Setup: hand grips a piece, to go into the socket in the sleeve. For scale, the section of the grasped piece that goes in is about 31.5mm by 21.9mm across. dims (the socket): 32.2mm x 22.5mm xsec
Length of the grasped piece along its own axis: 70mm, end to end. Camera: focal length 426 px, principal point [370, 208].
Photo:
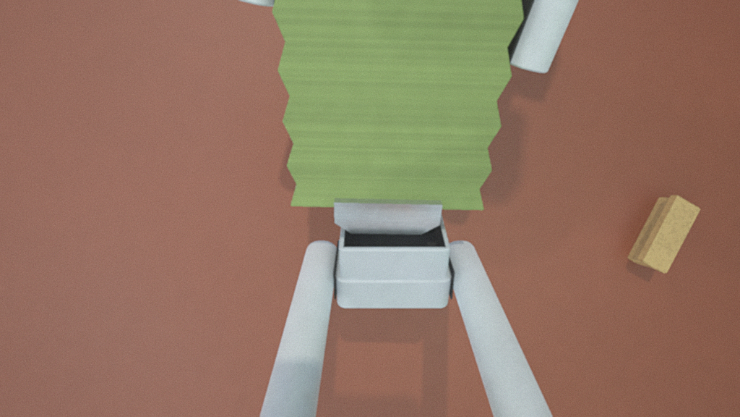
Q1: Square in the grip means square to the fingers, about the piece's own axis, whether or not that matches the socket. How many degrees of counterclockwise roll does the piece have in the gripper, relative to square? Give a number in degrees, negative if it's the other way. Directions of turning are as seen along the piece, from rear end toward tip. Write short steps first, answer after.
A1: Across its tip, its midline runs from [351, 219] to [418, 220]
Square in the fingers, that would run from [351, 219] to [418, 220]
So it's rolled about 0°
Answer: 0
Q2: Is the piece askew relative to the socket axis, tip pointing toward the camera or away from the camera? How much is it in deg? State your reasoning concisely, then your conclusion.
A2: If it were straight, the piece would be seen about 56° from end-on
It's seen about 55° from end-on
Its rear end leans 56 - 55 = 1° toward the camera, so its tip points away from the camera
Answer: 1 degree away
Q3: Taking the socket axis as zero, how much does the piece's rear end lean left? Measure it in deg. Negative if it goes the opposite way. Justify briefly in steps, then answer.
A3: Tip at [385, 219]
50 mm back along its center line: [393, 65]
If it were straight, that would be at [388, 63]
The difference has a component of 4.9 px right
At about 3.78 px/mm, that's 4.9 / 3.78 = 1.3 mm
Its rear end leans asin(1.3 / 50) = 1° that way, so its tip points left
Answer: -1
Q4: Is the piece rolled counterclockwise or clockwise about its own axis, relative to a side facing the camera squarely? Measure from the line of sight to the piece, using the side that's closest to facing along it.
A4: Counterclockwise
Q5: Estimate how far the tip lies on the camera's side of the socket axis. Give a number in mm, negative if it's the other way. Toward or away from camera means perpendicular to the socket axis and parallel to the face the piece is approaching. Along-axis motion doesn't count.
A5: 1.1
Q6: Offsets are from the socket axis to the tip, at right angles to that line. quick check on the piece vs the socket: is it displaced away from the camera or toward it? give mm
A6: toward the camera, 1.1 mm
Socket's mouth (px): [393, 226]
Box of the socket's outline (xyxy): [343, 208, 446, 247]
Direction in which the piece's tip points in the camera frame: [-0.02, 0.83, 0.56]
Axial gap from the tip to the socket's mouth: 3.4 mm
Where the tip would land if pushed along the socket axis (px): [384, 228]
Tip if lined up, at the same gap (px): [393, 218]
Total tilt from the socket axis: 2 degrees
